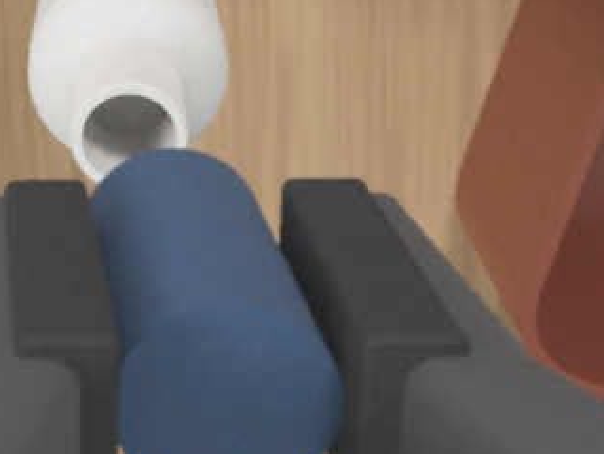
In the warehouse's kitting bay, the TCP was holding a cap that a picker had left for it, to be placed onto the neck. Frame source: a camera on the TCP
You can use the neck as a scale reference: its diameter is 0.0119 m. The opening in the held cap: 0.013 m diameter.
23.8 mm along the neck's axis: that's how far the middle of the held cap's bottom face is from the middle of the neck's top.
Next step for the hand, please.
Tilt the cap's tail end 5 degrees to the left, pivoting on its leading end. Shift the cap 0.3 cm to the left. Then guide it straight on.
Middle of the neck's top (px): [129, 139]
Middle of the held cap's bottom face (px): [170, 231]
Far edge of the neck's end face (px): [132, 193]
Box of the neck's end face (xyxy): [71, 84, 188, 193]
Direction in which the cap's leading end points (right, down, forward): [0.03, -0.29, 0.96]
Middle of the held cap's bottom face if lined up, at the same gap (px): [131, 230]
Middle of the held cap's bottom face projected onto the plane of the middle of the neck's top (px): [162, 140]
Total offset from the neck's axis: 0.3 cm
